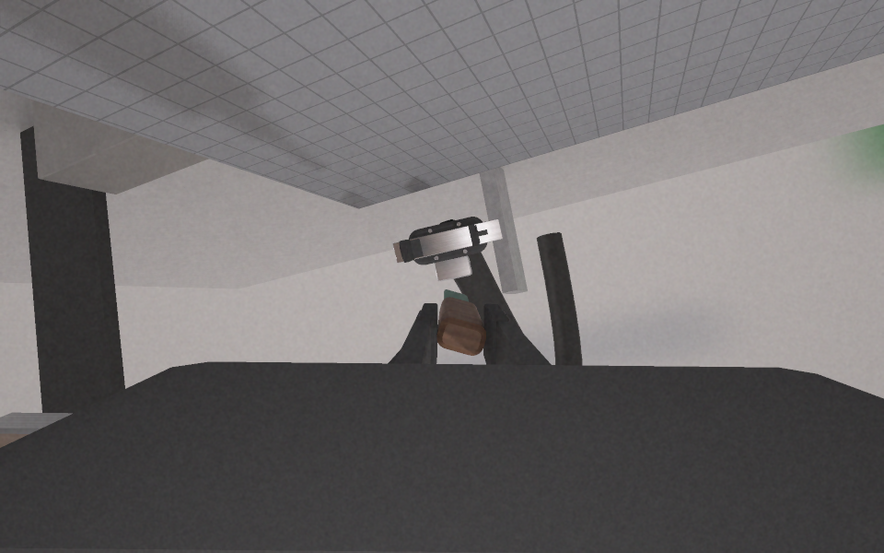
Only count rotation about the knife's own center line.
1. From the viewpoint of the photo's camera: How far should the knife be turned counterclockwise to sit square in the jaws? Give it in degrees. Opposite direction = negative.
+15
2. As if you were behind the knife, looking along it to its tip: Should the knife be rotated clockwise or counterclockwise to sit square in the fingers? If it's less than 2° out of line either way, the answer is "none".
counterclockwise
